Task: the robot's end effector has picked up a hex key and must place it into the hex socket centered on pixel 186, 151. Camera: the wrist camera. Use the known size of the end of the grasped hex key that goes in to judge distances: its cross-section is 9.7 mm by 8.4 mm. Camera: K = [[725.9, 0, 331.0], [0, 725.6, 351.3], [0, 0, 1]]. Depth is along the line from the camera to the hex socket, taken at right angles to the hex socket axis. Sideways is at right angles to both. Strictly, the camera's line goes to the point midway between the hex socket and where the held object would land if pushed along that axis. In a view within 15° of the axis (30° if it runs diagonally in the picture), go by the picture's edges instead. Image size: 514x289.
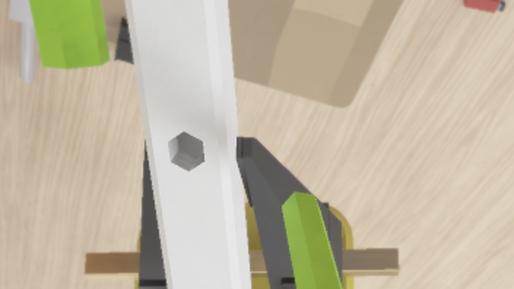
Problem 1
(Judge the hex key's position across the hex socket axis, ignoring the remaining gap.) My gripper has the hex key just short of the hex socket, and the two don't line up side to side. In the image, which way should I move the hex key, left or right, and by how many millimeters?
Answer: Left, 30.6 mm
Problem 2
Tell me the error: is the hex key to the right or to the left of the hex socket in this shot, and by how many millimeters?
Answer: To the right, 30.6 millimeters
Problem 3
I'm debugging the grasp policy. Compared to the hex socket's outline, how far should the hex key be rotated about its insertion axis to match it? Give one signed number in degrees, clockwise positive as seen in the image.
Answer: 17°
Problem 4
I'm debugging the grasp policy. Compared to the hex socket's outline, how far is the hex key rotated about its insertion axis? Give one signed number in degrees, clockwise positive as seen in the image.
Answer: -17°
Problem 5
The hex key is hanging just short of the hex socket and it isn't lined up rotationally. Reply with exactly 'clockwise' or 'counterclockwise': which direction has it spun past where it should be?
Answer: counterclockwise
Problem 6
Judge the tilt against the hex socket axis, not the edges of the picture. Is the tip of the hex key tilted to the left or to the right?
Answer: The tip is tilted to the left.
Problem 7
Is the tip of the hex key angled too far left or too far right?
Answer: Too far left
